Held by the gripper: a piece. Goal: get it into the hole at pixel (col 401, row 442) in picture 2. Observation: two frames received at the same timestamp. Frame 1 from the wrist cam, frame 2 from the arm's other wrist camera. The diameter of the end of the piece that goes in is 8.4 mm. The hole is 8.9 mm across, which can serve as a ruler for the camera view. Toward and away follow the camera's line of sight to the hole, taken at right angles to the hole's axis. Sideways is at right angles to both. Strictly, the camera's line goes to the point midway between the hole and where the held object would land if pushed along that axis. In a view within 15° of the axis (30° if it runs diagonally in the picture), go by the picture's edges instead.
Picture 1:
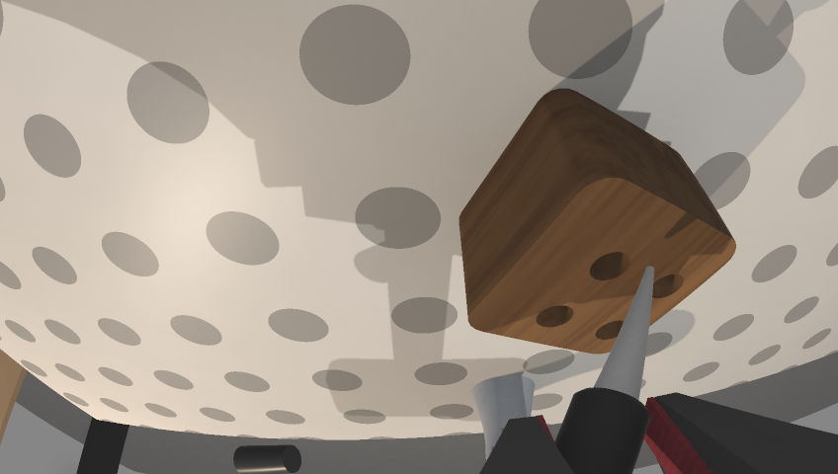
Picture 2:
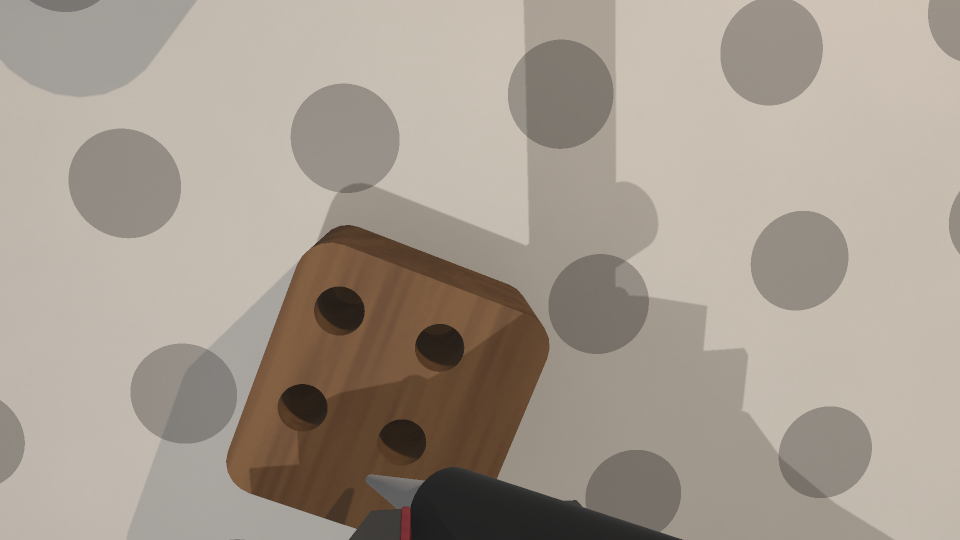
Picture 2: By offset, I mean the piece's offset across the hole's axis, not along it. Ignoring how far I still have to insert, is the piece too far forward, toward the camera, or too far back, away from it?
It's too far back.

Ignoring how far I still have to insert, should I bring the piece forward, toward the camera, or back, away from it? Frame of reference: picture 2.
I should bring it forward.

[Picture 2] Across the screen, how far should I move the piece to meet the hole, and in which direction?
4.9 mm to the right

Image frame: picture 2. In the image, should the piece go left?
No

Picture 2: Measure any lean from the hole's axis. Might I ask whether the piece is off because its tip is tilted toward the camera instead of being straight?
No

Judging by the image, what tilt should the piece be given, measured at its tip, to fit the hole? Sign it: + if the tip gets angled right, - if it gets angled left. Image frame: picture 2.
26.0°

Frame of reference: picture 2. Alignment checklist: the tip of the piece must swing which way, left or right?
right

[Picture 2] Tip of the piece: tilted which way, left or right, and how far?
26.0° to the left
